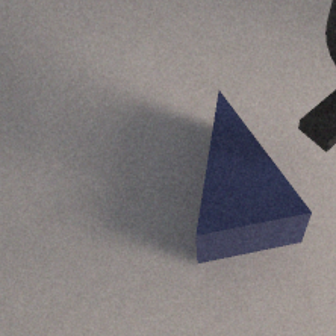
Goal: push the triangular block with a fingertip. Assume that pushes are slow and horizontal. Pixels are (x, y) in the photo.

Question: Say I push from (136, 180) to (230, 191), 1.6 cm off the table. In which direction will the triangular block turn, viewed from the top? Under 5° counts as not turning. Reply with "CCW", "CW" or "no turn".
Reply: no turn
